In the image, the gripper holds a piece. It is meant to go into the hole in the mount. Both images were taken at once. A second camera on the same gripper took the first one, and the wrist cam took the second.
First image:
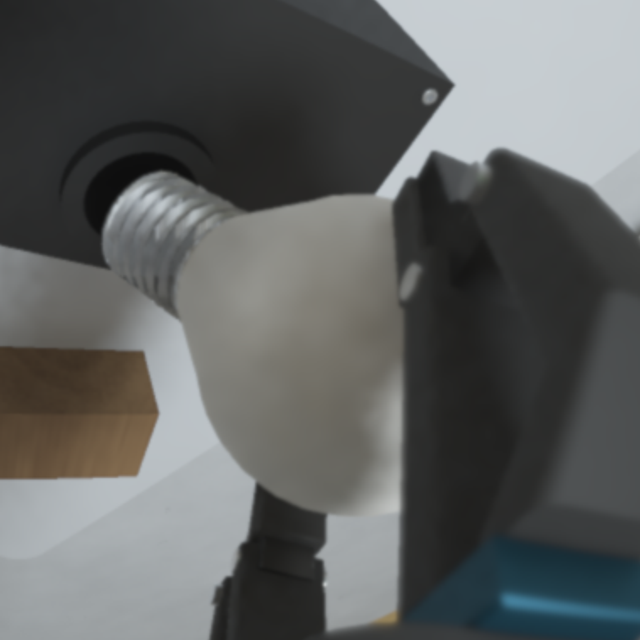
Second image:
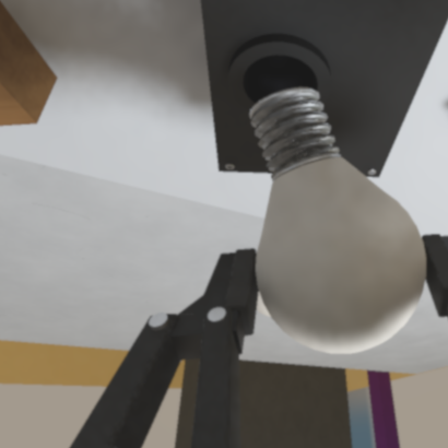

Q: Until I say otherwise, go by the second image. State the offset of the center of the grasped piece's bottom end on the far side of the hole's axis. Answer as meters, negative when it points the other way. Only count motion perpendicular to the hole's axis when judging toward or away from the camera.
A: -0.0005
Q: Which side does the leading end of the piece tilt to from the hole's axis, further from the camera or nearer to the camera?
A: Nearer
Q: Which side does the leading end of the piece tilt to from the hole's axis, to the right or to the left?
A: Left
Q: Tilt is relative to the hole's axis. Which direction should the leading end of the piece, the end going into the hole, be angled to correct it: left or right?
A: right
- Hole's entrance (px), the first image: (141, 200)
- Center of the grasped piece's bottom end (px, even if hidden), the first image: (147, 225)
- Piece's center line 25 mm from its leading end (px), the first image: (224, 274)
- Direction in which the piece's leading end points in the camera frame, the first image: [-0.77, -0.38, 0.51]
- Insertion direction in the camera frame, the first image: [-0.37, -0.64, 0.68]
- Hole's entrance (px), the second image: (280, 85)
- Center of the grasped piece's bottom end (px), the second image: (283, 103)
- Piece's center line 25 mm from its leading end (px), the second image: (307, 169)
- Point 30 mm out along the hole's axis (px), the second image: (281, 149)
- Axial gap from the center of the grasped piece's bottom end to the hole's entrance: 0.0099 m
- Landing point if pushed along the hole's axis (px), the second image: (283, 84)
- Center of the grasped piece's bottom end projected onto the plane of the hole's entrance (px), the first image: (140, 197)
